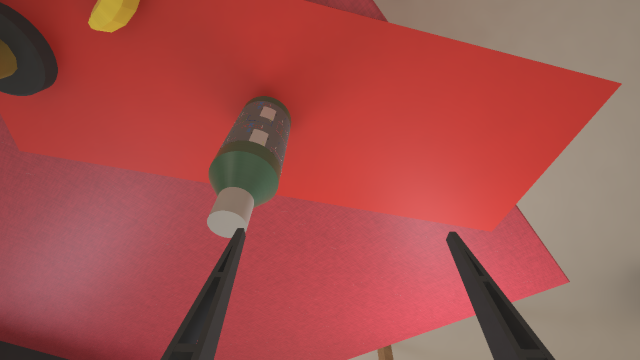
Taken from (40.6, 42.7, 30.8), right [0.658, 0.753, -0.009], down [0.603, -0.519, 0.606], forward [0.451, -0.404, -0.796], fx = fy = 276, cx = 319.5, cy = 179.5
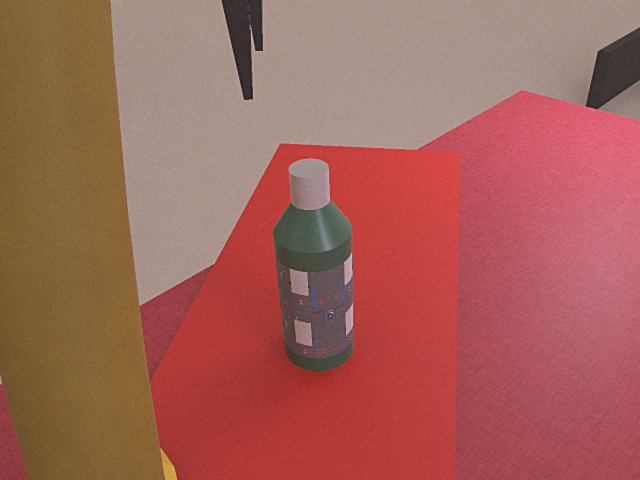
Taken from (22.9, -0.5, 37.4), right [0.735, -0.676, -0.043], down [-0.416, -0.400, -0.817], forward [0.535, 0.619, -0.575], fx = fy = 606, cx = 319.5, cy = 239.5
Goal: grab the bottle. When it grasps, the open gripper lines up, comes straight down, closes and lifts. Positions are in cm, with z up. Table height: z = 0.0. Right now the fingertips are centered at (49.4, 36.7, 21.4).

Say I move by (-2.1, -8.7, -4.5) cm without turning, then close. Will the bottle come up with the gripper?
Yes.

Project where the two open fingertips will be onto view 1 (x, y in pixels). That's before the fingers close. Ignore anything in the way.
(159, 223) and (300, 225)

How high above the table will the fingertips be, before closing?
16.9 cm

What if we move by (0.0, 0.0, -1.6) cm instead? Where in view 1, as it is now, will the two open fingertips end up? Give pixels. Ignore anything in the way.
(251, 210) and (437, 213)

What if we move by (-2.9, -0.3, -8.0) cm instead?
(235, 124) and (383, 126)

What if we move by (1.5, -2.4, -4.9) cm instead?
(255, 205) and (400, 208)

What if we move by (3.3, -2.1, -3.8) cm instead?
(275, 228) and (421, 230)
